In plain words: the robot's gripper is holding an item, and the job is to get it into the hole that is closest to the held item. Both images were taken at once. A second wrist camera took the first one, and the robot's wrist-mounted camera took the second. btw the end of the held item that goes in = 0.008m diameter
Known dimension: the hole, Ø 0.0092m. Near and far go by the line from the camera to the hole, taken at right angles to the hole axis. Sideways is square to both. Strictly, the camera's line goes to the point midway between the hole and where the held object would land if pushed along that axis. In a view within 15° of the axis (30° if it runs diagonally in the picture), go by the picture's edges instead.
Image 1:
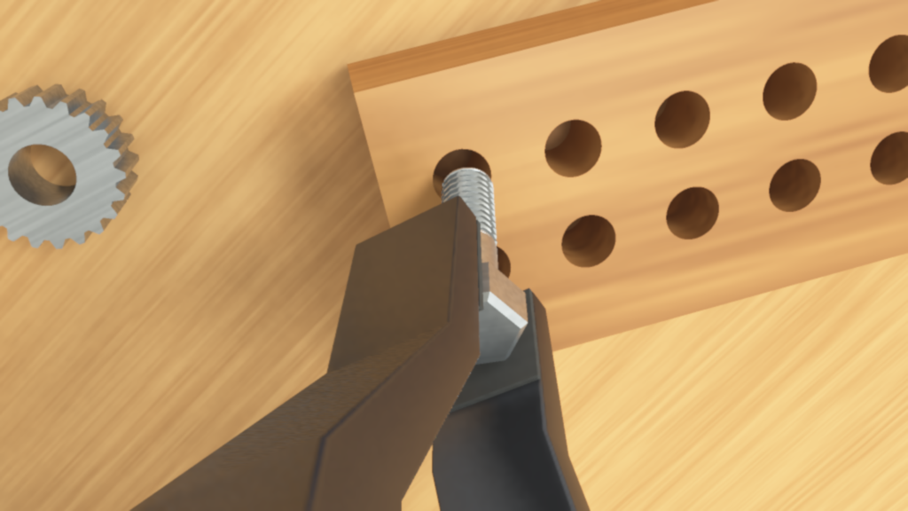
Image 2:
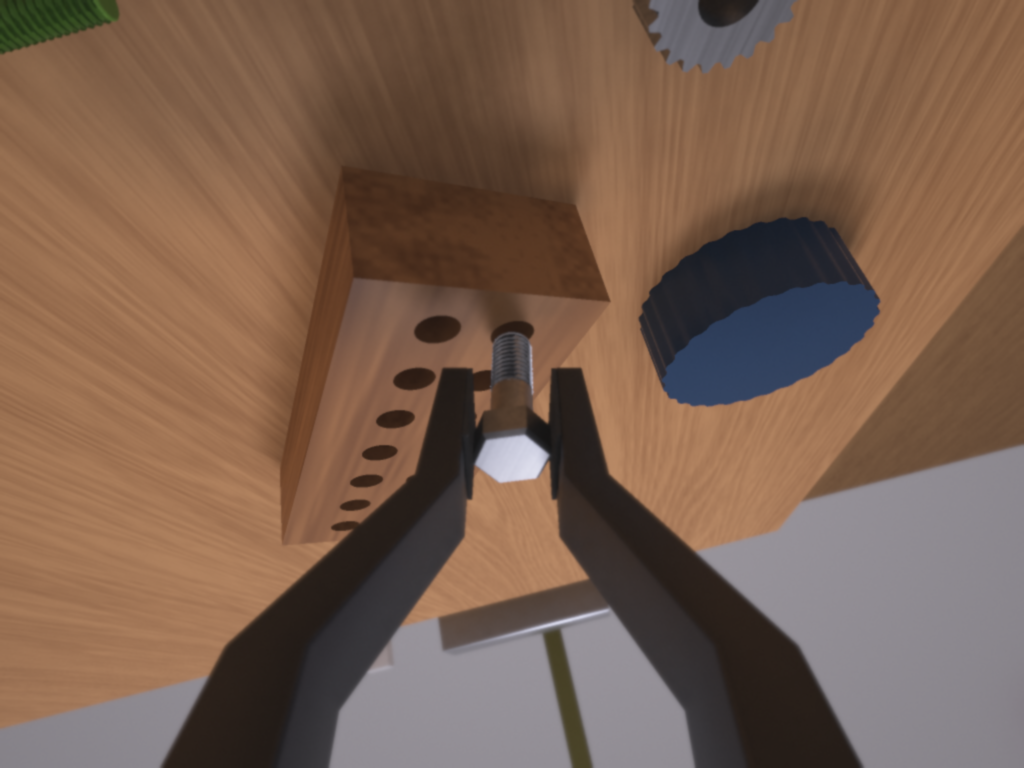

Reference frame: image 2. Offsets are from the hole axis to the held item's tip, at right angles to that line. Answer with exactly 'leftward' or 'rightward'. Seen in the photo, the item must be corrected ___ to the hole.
rightward
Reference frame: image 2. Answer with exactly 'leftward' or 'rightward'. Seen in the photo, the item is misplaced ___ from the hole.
leftward
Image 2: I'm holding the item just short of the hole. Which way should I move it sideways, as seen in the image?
Right.
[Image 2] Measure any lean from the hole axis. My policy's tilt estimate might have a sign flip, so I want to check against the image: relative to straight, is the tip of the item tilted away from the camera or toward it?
The tip is tilted away from the camera.
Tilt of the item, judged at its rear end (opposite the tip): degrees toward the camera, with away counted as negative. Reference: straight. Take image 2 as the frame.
20°
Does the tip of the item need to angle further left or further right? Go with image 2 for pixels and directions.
Further left
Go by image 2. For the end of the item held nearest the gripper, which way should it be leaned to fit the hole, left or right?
right
